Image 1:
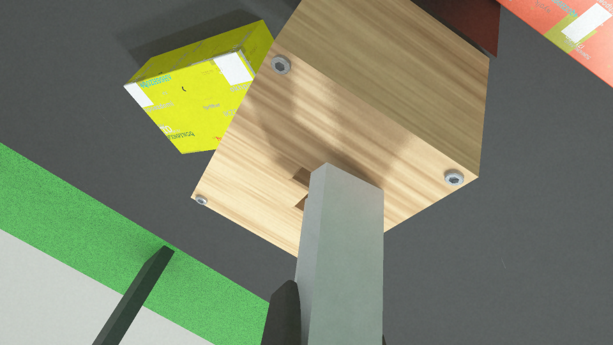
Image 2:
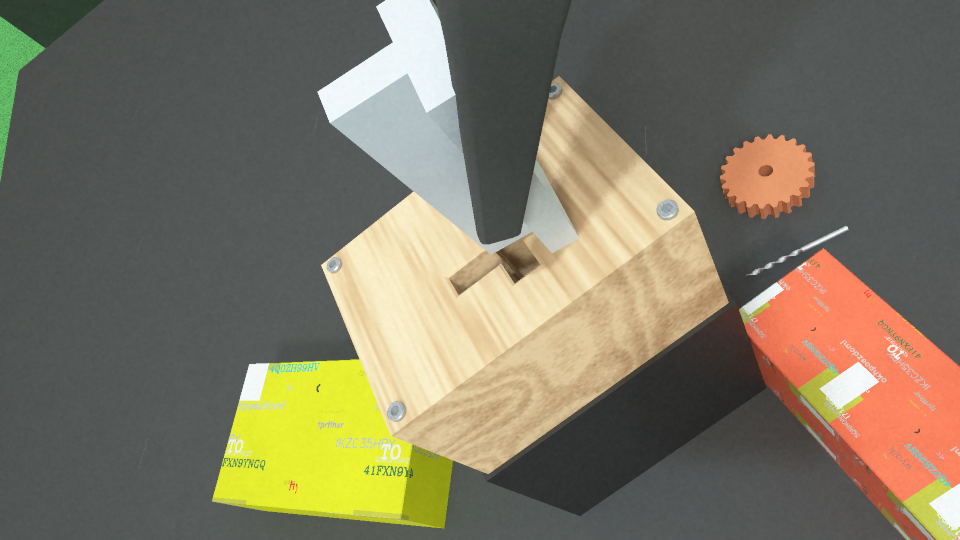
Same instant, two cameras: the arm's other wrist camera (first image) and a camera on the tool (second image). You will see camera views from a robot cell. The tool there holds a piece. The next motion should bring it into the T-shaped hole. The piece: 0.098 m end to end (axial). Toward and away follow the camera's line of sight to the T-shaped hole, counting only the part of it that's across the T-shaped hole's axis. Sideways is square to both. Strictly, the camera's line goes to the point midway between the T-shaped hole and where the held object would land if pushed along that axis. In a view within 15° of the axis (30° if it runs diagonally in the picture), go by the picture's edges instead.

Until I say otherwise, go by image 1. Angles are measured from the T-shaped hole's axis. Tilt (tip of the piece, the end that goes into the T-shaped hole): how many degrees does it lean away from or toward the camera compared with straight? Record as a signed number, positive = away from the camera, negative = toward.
-4°
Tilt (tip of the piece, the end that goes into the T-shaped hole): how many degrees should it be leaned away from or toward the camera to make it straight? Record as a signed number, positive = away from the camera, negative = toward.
4°
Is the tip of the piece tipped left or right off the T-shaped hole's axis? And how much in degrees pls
13 deg left
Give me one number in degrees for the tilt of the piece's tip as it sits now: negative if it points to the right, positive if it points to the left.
+13°
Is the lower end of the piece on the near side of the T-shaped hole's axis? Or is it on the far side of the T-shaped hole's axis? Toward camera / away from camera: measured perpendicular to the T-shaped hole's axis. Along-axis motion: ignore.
Near side
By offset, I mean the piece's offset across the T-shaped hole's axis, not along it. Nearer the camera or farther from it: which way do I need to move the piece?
Farther from it.
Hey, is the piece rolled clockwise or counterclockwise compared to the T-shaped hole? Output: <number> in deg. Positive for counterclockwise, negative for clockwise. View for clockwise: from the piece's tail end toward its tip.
-9
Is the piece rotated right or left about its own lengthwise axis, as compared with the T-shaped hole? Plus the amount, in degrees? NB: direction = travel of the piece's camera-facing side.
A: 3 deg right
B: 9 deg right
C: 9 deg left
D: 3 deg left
B
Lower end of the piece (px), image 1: x=333, y=190
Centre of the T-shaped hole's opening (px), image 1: x=315, y=200
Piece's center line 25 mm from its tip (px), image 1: x=328, y=248
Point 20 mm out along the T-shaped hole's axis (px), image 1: x=300, y=237
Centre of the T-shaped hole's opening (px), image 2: x=485, y=260
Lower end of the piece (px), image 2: x=522, y=223
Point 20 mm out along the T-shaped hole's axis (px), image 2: x=457, y=232
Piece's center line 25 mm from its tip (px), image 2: x=499, y=198
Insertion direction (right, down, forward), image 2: [0.45, 0.42, 0.79]
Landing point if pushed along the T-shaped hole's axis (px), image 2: x=527, y=229
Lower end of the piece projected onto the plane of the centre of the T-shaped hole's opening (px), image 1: x=336, y=183
